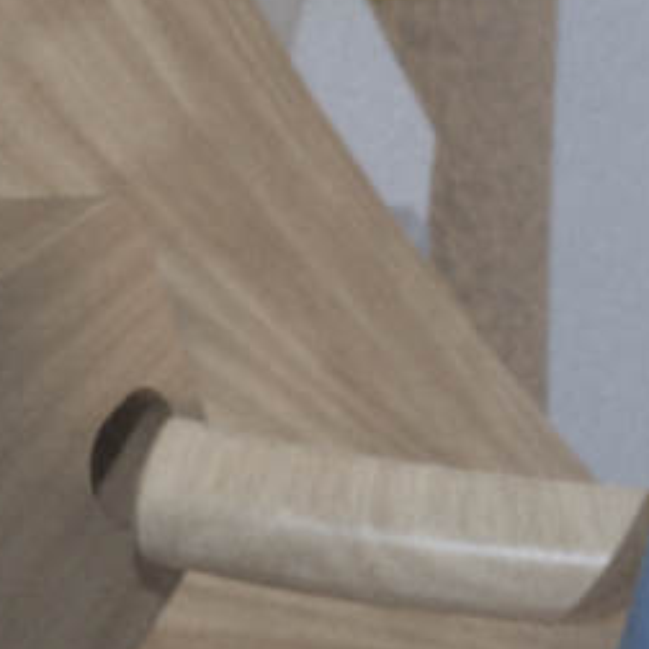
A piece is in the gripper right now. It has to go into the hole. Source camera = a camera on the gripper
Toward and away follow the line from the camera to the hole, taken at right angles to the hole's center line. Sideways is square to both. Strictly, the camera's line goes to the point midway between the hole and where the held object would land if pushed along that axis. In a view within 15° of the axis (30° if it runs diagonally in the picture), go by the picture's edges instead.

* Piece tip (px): (154, 485)
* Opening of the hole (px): (137, 457)
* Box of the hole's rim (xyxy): [90, 387, 178, 529]
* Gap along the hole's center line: 4 mm
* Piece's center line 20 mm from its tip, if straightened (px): (373, 502)
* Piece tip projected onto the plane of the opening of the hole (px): (117, 480)
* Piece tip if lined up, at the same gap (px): (173, 461)

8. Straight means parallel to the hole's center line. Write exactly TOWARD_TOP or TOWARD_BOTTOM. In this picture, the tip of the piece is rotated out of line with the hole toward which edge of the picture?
TOWARD_TOP

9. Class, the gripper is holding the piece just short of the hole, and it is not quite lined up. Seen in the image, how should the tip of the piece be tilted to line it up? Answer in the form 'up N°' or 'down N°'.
down 7°

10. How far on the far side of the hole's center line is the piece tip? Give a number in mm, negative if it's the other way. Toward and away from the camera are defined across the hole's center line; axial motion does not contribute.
-3

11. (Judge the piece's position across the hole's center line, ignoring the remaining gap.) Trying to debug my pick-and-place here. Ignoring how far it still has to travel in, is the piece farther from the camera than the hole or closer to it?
Closer

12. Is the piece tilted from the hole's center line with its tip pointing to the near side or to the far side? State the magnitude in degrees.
Near side, 21°

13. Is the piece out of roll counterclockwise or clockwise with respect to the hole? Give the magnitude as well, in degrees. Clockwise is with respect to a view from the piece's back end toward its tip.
0°
